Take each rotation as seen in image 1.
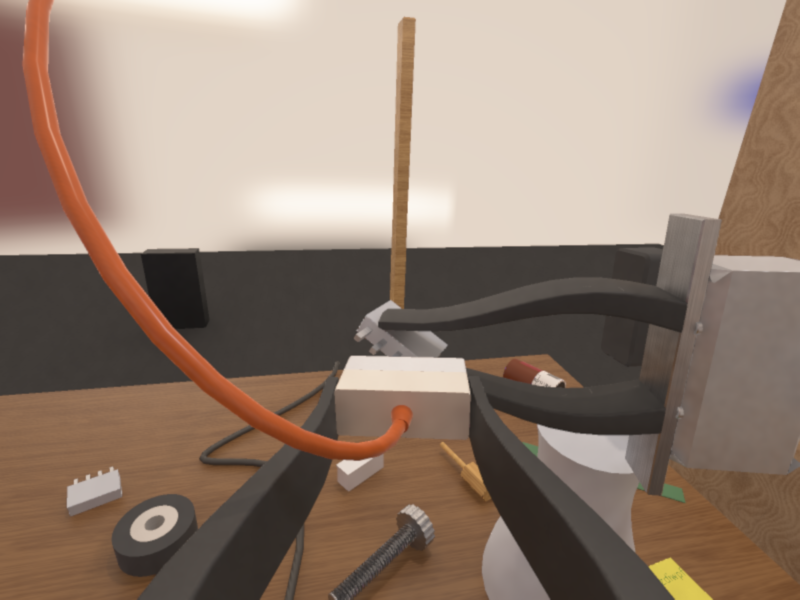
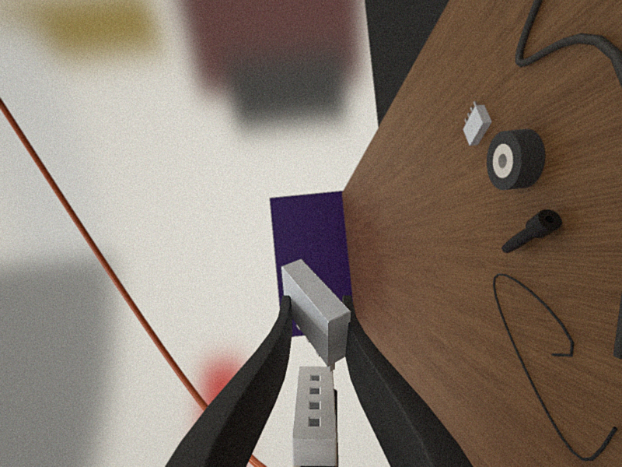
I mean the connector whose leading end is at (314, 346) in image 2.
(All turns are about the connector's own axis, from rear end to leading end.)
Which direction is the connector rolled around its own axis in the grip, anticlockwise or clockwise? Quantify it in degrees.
32° clockwise

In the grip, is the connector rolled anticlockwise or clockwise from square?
Clockwise
